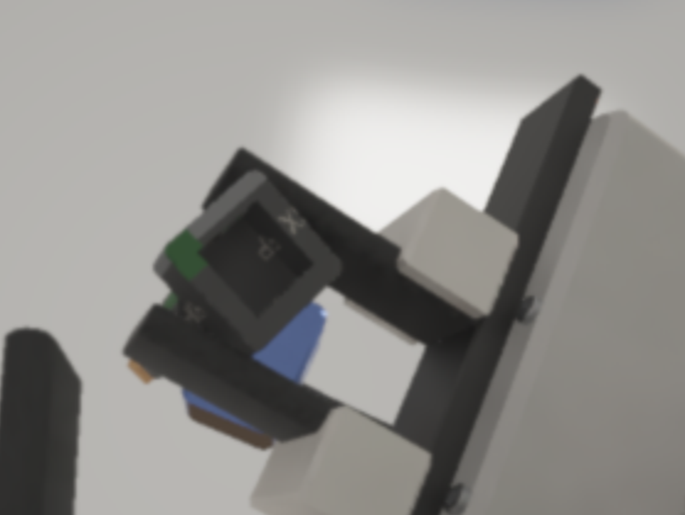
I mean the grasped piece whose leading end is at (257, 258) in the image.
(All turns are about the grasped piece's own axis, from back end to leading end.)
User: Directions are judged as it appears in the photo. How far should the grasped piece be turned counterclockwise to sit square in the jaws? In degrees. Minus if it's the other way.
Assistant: 18

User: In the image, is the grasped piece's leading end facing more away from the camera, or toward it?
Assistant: toward
